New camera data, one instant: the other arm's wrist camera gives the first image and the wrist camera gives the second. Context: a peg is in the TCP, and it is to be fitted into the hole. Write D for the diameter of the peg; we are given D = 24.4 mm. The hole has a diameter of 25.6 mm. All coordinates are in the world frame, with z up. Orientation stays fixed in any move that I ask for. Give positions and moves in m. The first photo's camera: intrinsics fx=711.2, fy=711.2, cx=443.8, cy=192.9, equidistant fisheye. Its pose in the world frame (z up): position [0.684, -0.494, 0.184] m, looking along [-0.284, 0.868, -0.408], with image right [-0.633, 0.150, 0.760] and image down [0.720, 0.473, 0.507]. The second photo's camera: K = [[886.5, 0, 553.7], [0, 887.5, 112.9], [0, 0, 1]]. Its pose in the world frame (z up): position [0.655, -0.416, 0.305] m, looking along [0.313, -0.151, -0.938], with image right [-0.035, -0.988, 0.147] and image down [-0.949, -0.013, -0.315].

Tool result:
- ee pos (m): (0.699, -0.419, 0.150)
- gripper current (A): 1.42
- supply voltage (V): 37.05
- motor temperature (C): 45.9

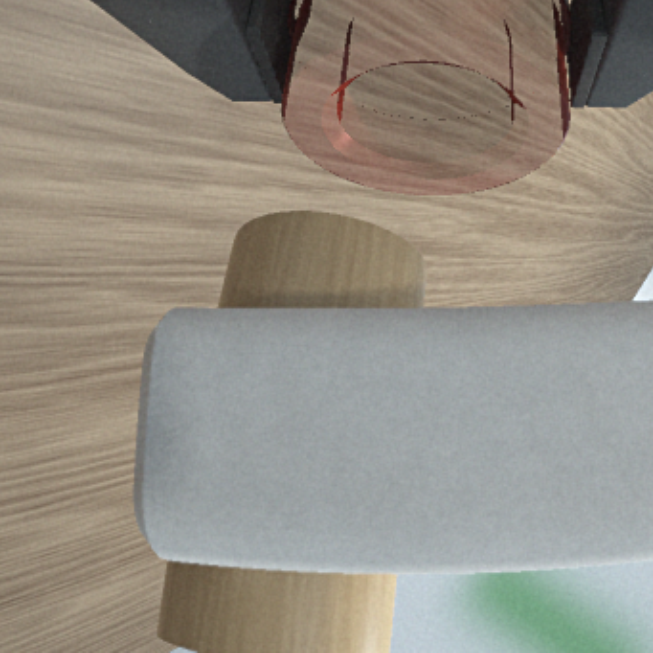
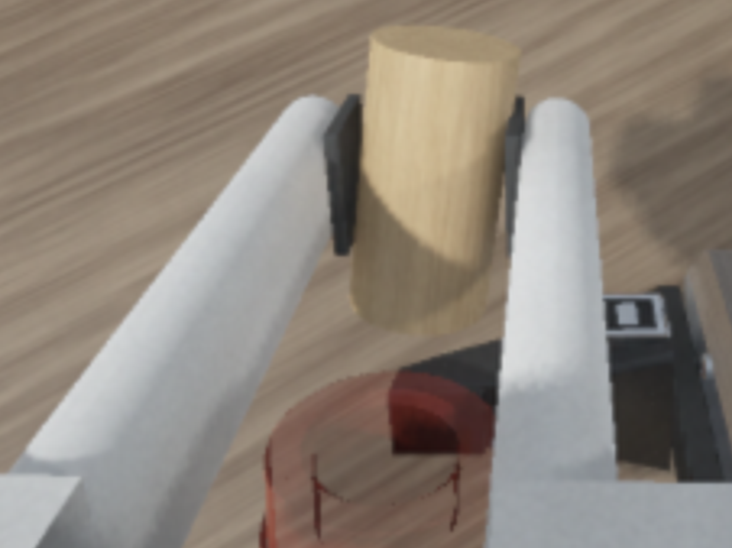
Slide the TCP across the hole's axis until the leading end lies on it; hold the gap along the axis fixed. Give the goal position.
(0.693, -0.414, 0.158)
